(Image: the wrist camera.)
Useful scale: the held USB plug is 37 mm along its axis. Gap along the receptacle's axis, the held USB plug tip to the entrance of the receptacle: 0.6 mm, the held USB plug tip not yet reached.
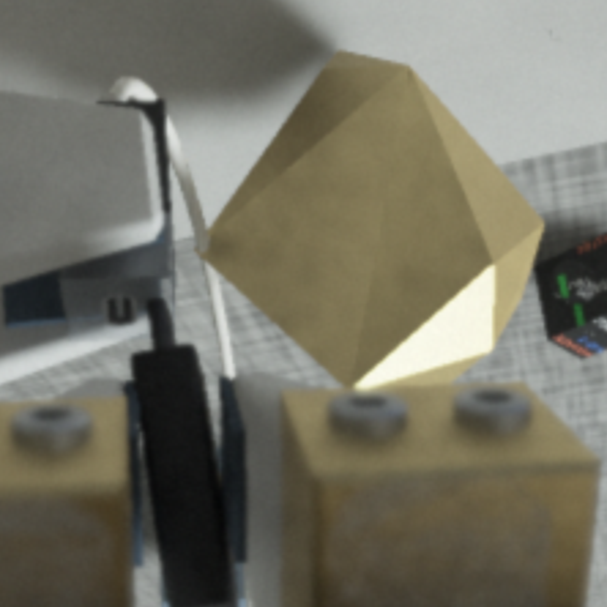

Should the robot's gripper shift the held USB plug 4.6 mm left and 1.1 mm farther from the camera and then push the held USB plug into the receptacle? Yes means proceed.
No. Tilt the held USB plug's back end 5.9° left, pivoting on its leading end. Turn it 6.8° clockwise, as seen from its back end. Then make that move, and slide it straight in.

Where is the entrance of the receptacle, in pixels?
(120, 310)

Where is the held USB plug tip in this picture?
(158, 309)

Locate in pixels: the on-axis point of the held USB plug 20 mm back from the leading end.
(184, 471)

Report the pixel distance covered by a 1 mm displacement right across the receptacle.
8.4

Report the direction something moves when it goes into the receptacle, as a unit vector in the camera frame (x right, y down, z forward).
[-0.03, -0.96, 0.28]

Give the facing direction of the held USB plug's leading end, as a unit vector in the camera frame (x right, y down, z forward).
[-0.13, -0.96, 0.25]

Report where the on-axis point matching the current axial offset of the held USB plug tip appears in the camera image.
(120, 314)

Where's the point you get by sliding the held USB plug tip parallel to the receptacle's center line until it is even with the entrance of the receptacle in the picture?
(158, 305)

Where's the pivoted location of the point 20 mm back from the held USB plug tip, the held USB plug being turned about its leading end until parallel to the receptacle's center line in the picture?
(166, 471)
